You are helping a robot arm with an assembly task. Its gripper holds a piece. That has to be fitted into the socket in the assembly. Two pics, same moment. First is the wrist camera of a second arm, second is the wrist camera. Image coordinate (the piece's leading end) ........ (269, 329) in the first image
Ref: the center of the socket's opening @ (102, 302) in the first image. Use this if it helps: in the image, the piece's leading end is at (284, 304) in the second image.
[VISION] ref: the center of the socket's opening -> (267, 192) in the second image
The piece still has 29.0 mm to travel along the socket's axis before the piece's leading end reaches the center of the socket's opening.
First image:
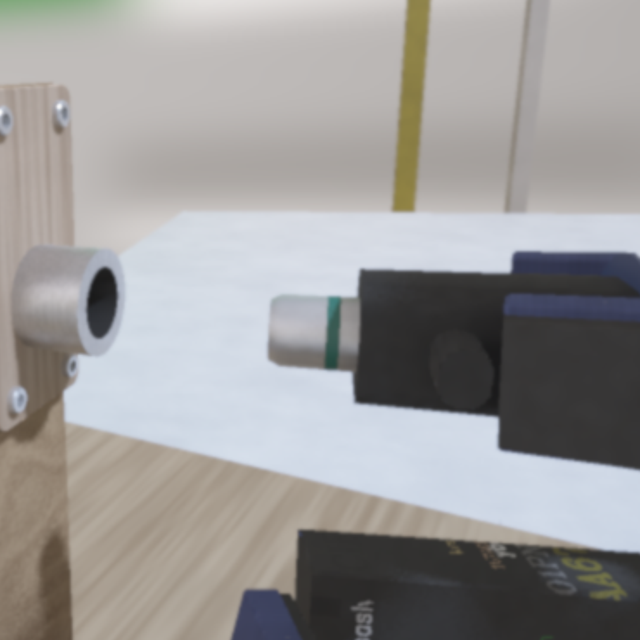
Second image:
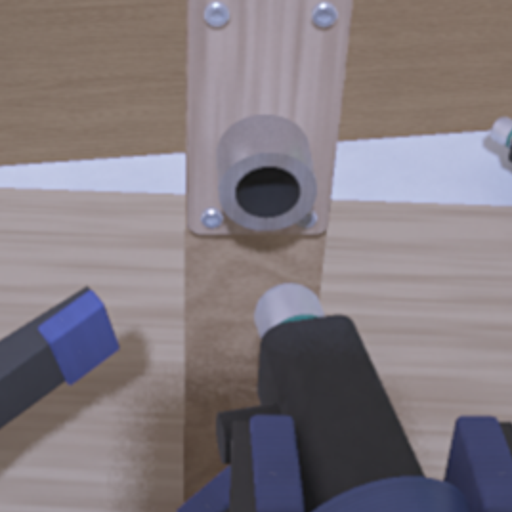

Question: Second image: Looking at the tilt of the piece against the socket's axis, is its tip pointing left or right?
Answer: Left
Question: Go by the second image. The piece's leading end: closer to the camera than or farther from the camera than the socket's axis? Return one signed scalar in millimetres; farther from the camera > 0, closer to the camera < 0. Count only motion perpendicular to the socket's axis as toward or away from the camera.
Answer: 2
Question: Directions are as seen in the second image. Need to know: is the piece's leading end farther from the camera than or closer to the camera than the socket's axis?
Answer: Farther
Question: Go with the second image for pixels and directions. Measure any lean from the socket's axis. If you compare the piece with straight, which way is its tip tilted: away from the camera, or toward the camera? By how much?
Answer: Toward the camera, 2 degrees
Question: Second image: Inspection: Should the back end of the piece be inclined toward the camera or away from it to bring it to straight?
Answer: The back end should be inclined 2° toward the camera.
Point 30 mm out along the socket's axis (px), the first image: (275, 321)
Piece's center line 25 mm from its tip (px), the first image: (452, 340)
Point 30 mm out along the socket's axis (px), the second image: (280, 301)
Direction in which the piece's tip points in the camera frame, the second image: [-0.20, -0.51, 0.84]
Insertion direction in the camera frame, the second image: [0.00, -0.51, 0.86]
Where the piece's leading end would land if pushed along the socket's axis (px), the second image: (271, 199)
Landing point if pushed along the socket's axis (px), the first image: (104, 310)
